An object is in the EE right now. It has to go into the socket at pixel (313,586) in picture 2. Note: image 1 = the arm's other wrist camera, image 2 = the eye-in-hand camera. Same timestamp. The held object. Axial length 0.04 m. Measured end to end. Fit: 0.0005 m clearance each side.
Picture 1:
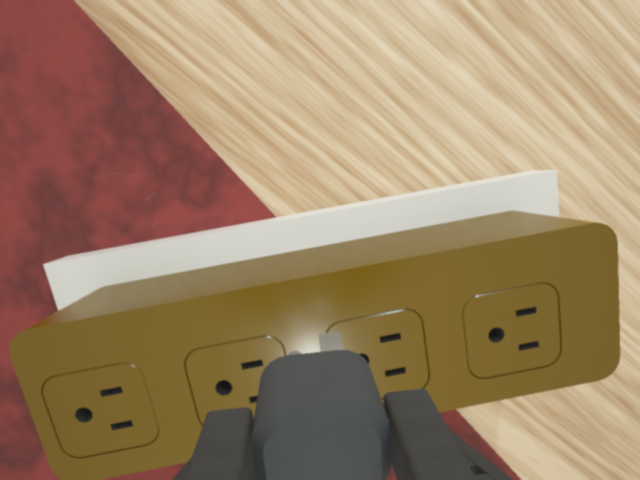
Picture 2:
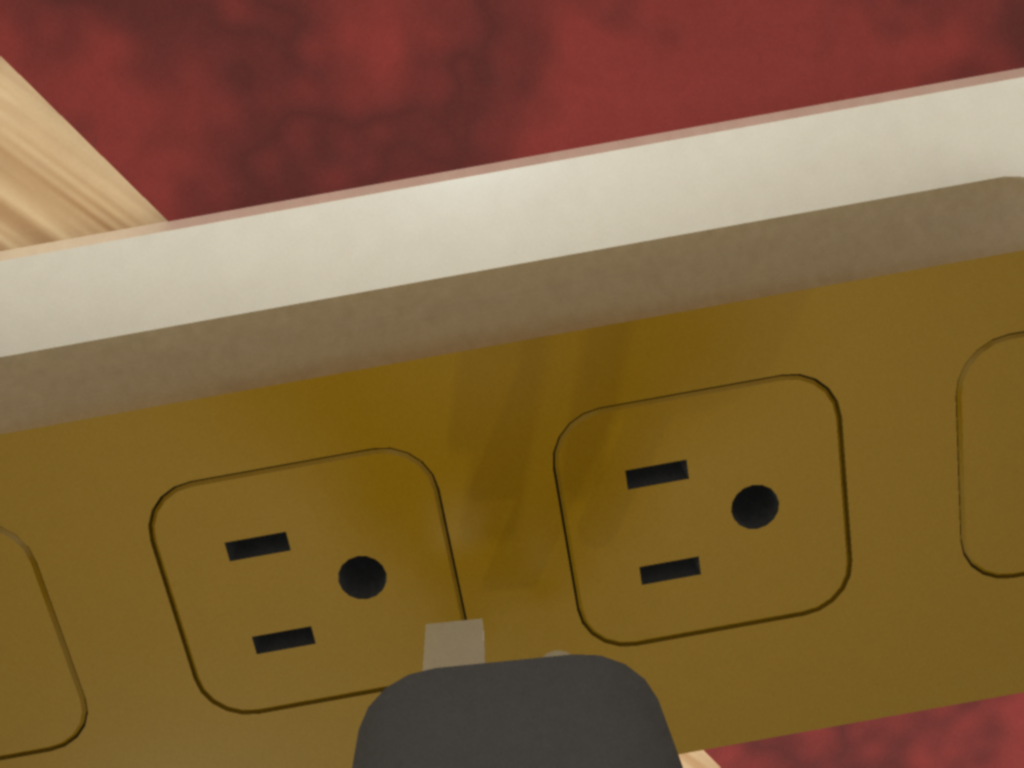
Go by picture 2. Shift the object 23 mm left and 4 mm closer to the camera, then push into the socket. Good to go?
Not yet. Swing the object's back end 3.5° farther from the camera, pivoting on its tip. Twist it 5.4° counterclockwise, as seen from its back end. Then make that move, and push it straight in.
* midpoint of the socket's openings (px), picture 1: [378, 357]
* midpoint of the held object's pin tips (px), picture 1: [313, 354]
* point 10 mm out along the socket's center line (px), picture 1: [385, 373]
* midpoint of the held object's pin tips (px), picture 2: [505, 672]
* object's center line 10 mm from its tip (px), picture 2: [509, 723]
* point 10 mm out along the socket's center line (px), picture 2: [300, 632]
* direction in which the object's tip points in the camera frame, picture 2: [-0.05, -0.23, 0.97]
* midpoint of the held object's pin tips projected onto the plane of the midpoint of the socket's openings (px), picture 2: [502, 630]
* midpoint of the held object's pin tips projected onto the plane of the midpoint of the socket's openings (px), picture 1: [312, 341]
